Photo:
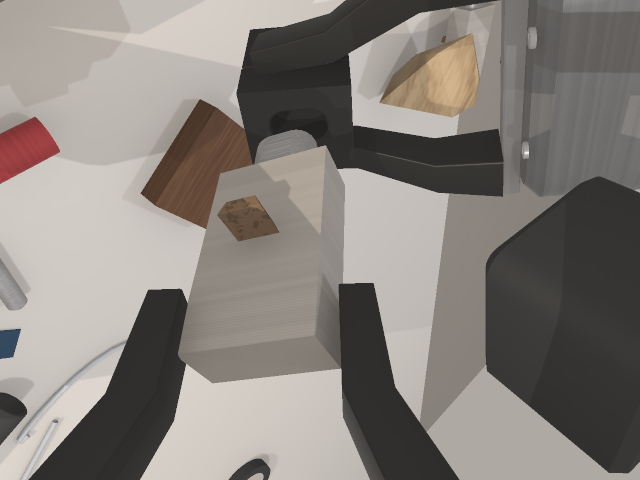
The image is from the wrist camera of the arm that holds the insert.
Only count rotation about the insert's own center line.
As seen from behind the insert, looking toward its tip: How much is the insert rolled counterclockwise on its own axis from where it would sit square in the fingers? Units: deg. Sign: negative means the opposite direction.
18
